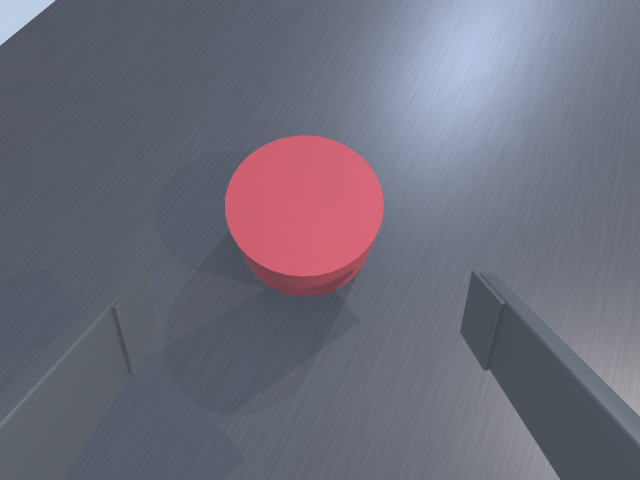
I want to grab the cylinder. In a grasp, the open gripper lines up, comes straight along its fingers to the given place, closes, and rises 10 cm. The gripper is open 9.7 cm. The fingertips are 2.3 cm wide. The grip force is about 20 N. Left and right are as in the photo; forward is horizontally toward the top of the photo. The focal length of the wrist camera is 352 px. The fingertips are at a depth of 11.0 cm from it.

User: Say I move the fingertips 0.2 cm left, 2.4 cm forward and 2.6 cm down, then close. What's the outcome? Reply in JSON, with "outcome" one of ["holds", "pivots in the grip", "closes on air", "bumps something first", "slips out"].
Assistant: {"outcome": "holds"}

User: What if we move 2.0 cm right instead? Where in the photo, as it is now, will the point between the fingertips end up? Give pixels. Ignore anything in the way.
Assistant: (376, 304)

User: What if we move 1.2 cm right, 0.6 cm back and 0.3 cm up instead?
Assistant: (350, 320)
